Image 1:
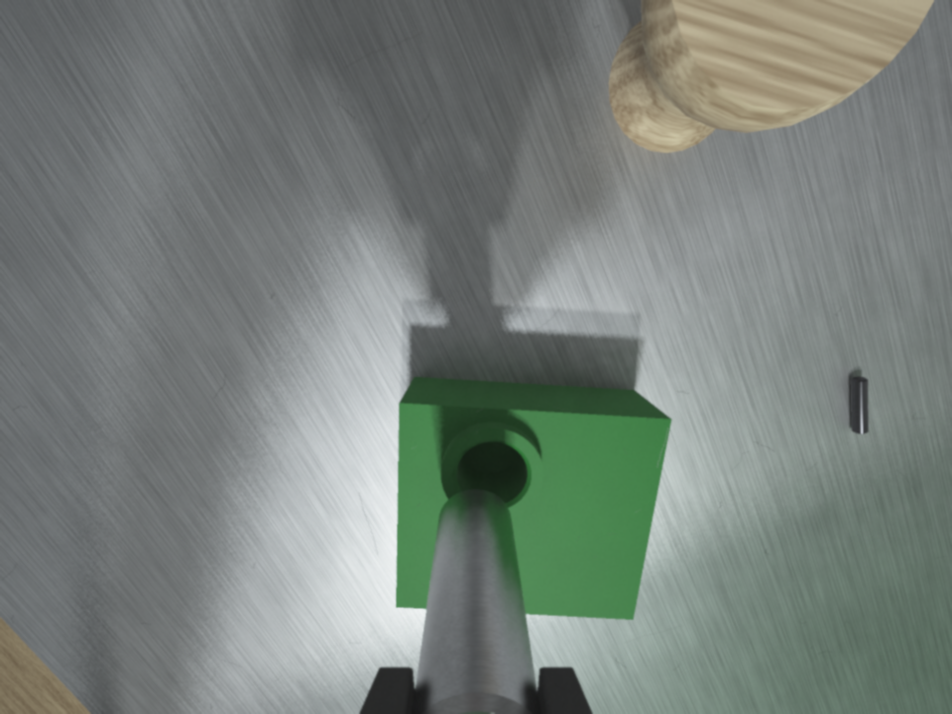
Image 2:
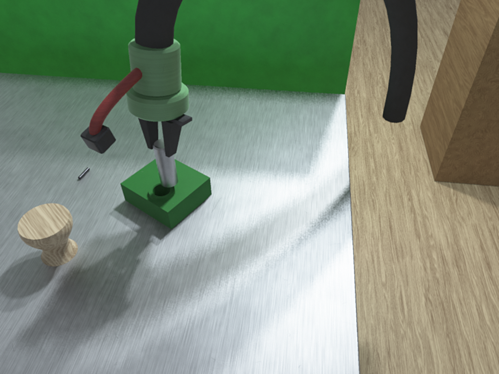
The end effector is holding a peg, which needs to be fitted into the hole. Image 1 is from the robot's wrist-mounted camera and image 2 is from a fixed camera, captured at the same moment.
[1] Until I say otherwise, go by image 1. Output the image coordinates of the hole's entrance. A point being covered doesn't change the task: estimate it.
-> (492, 476)
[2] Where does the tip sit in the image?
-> (475, 518)
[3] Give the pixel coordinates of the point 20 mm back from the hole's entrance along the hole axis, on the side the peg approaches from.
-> (494, 505)
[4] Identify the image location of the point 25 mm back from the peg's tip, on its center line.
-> (475, 566)
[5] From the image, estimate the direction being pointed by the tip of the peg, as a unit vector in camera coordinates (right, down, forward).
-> [-0.01, -0.24, 0.97]
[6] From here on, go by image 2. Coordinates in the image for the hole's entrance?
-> (161, 189)
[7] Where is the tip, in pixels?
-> (169, 182)
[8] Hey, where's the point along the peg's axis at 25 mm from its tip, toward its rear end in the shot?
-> (167, 170)
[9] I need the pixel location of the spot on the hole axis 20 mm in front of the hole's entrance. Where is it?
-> (159, 180)
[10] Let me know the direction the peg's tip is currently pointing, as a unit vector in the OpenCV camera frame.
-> [0.02, 0.73, 0.68]
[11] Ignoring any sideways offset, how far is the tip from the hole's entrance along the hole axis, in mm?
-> 8.3 mm
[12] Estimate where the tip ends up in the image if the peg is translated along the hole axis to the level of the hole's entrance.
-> (170, 186)
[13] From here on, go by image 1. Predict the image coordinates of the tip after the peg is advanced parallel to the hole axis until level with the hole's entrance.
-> (475, 506)
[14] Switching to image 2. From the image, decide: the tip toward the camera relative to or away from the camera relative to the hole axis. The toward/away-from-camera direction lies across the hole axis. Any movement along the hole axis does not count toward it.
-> away
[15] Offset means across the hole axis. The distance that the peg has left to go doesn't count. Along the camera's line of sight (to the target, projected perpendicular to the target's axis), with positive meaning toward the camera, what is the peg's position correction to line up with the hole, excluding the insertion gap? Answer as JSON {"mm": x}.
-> {"mm": 3.7}
